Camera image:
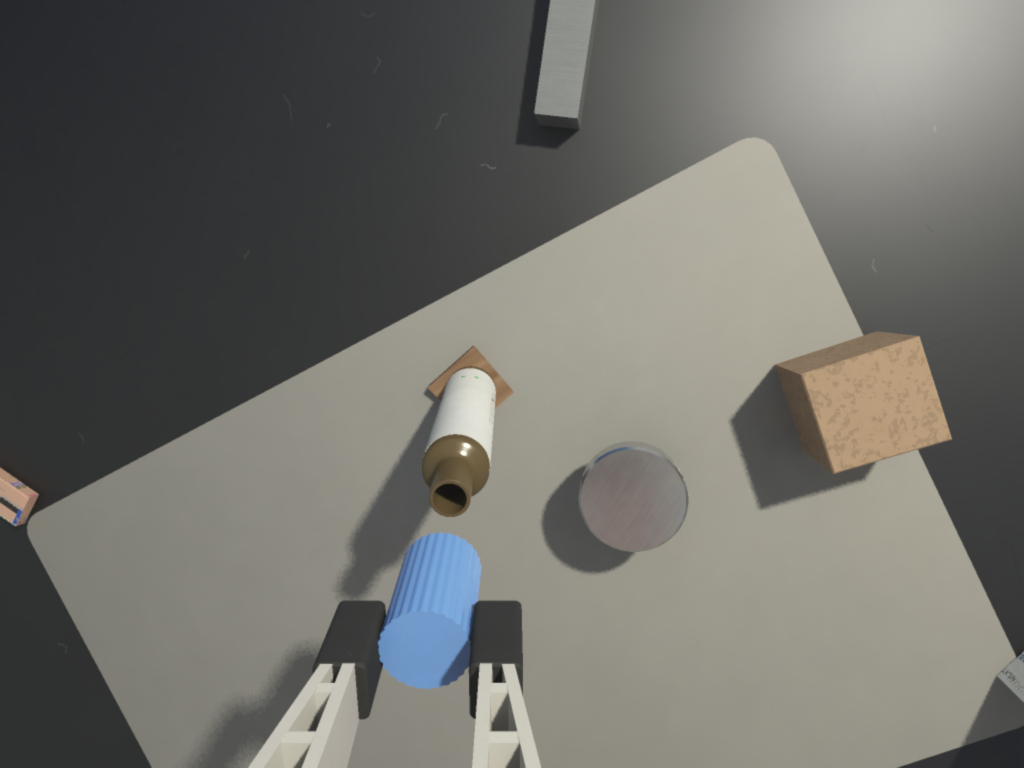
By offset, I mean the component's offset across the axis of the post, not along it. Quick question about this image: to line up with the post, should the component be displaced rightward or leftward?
It should be displaced leftward.
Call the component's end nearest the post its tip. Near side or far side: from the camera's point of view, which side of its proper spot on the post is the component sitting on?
Far side
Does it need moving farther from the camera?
No.
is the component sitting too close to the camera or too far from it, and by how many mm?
too far from the camera, 1 mm
